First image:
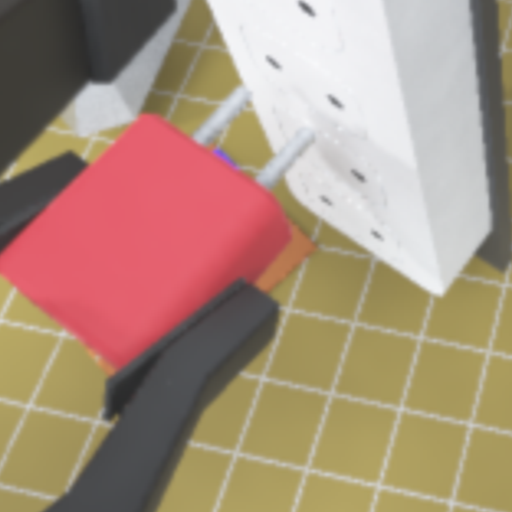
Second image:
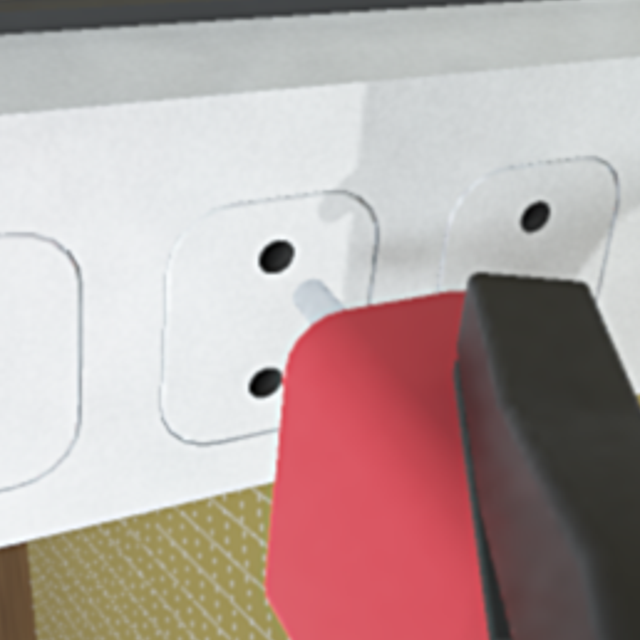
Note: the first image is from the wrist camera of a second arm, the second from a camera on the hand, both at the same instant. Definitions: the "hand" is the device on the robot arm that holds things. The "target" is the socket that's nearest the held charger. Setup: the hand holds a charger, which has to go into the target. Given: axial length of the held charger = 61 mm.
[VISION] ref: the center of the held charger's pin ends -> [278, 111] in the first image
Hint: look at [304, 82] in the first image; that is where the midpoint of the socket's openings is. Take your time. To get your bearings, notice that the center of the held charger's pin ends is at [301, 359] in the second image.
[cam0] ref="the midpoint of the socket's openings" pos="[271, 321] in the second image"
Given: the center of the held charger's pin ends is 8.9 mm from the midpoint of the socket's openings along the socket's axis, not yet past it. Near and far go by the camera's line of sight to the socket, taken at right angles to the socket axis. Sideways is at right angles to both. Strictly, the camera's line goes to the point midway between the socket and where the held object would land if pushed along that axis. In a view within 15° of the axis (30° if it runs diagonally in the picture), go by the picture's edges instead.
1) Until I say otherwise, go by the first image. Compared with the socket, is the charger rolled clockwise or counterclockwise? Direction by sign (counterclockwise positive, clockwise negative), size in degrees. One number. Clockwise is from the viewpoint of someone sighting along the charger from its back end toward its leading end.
0
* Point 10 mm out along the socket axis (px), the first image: [274, 114]
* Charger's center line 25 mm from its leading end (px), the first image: [200, 195]
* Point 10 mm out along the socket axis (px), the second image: [303, 364]
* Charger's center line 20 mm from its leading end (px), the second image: [377, 458]
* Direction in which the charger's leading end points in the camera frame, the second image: [-0.44, -0.42, 0.80]
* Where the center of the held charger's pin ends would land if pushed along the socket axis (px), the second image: [272, 321]
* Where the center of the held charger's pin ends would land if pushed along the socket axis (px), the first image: [304, 82]
